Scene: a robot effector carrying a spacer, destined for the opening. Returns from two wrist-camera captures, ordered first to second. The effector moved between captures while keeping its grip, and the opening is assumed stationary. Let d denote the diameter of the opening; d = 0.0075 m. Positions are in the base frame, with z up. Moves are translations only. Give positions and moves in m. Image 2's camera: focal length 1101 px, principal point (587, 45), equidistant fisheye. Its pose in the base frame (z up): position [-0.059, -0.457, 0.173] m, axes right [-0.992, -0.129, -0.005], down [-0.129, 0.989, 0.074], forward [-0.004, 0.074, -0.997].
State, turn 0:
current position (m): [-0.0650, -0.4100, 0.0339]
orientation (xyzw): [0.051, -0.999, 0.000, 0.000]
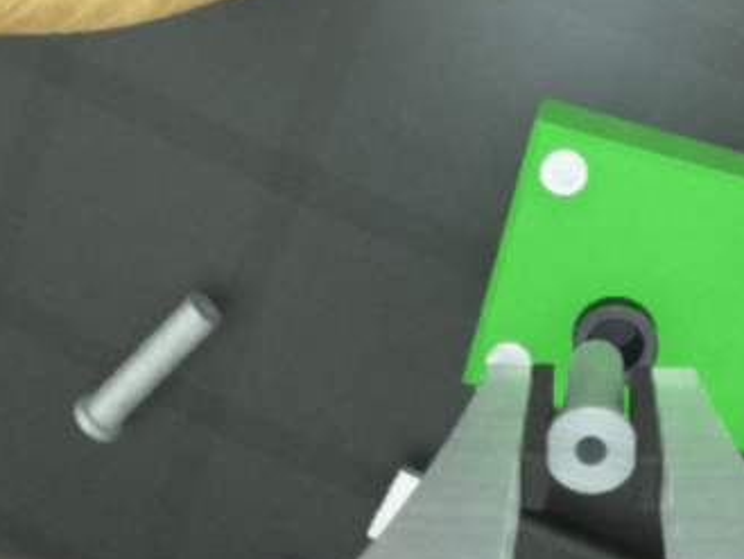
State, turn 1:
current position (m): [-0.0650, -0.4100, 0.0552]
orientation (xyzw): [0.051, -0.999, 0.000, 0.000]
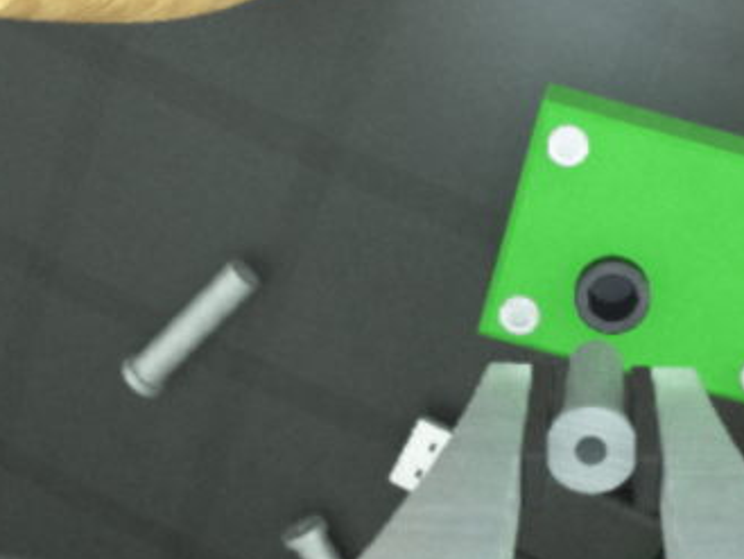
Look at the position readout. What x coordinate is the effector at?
-0.0650 m
